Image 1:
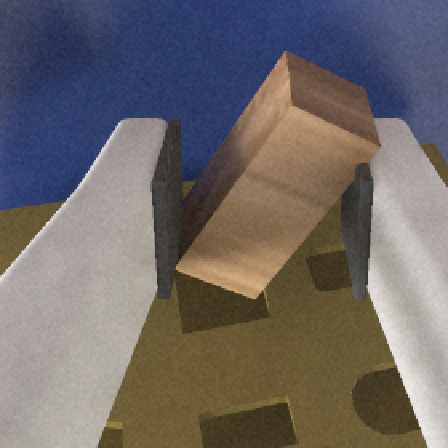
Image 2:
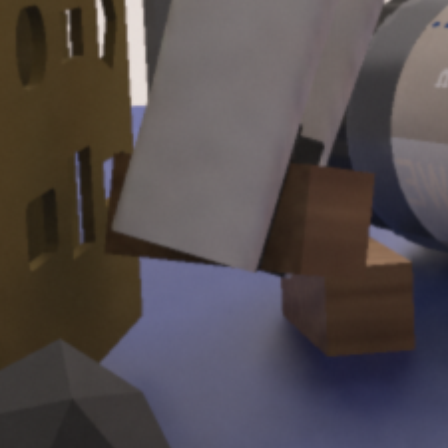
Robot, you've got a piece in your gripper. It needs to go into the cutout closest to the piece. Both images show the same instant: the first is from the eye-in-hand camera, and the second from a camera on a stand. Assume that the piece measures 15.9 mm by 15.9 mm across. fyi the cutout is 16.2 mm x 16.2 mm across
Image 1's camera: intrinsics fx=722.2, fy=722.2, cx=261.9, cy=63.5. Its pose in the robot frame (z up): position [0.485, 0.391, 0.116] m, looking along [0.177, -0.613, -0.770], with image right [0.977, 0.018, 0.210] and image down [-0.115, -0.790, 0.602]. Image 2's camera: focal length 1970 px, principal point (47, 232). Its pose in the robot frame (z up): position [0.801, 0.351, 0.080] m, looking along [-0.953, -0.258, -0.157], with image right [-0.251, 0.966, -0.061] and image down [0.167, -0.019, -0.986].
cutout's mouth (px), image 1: (220, 287)
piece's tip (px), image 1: (216, 250)
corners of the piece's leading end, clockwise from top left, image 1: (179, 204), (253, 234), (255, 299), (173, 269)
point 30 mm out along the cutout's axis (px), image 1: (213, 177)
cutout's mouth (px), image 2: (82, 201)
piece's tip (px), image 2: (142, 206)
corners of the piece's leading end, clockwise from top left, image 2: (113, 152), (179, 161), (169, 258), (104, 253)
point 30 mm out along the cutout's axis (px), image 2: (267, 196)
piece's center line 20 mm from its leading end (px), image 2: (239, 214)
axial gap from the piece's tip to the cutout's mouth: 10 mm
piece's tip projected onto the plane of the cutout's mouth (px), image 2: (82, 208)
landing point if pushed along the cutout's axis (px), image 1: (218, 282)

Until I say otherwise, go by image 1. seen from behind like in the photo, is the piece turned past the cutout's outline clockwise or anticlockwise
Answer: clockwise

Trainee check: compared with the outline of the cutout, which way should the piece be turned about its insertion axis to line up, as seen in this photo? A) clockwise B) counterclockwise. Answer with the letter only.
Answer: B

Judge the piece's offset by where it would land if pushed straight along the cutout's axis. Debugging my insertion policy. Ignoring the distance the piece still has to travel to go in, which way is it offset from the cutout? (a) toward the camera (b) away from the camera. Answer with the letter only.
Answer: b

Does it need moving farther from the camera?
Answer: No.

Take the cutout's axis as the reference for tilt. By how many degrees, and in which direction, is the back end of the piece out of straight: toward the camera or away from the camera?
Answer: 4°, away from the camera

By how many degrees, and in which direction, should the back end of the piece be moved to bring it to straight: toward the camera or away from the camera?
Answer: 4°, toward the camera

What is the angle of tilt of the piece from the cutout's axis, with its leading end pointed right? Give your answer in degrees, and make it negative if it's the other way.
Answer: -31

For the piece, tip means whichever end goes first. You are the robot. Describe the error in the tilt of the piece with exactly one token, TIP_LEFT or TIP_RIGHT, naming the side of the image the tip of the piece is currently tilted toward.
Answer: TIP_LEFT

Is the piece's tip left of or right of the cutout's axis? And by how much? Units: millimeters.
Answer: 0 mm
